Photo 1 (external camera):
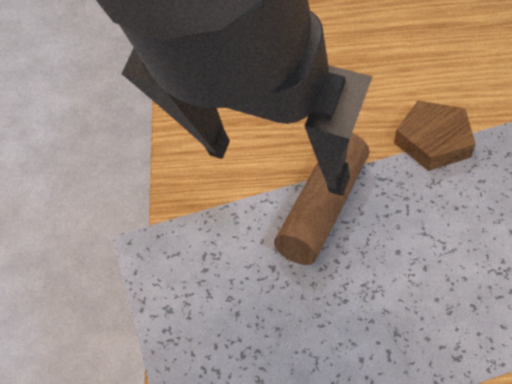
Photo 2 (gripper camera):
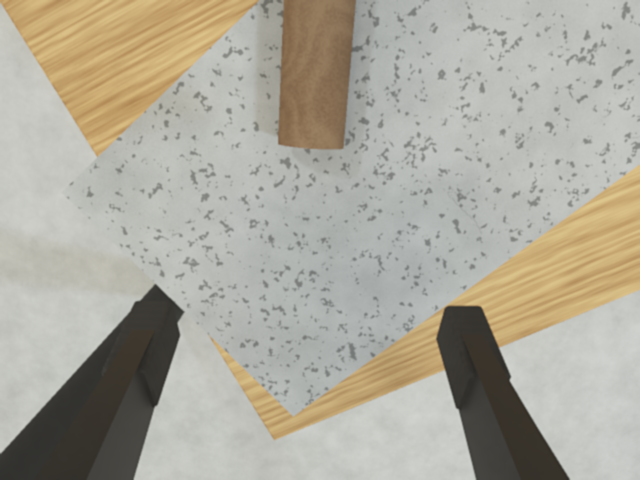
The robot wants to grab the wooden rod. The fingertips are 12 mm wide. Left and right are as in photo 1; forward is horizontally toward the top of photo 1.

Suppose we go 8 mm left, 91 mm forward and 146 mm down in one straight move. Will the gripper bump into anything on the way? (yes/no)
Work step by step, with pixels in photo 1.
Path of the gripper's tip: (278, 165) to (268, 192)
Height above the table: 170 mm to 24 mm
After 152 mm, a finger hits the wooden rod at (309, 210).
Answer: yes
